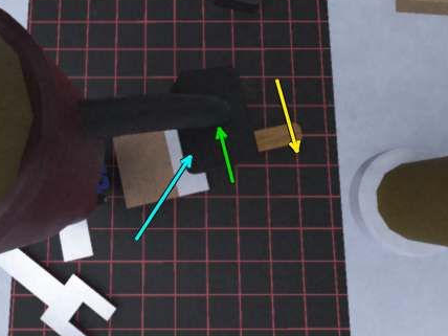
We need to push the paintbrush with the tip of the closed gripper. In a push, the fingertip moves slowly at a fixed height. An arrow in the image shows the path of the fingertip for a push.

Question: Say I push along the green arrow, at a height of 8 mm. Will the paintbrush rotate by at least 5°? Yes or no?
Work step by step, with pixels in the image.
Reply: The push goes from (232, 181) to (219, 128).
In the image, it goes mostly up.
The center of mass is at (189, 157).
The push's line passes right of the center of mass.
Pushing up, right of the center of mass, turns it counterclockwise.
Answer: Yes
